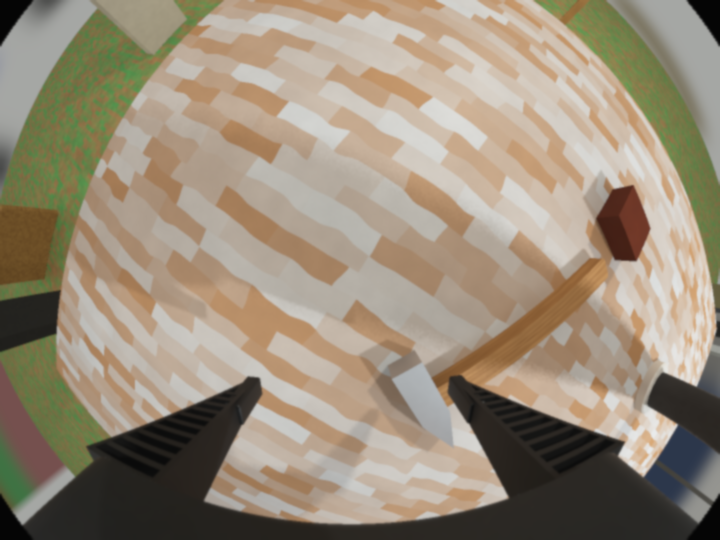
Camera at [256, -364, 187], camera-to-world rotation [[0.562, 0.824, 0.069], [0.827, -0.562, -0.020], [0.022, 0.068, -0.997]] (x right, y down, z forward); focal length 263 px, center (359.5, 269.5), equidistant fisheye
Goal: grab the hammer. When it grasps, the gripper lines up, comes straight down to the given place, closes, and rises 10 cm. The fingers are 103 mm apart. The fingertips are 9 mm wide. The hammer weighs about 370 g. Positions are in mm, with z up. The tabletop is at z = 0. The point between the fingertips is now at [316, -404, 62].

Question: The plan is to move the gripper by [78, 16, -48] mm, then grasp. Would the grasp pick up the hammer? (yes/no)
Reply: yes
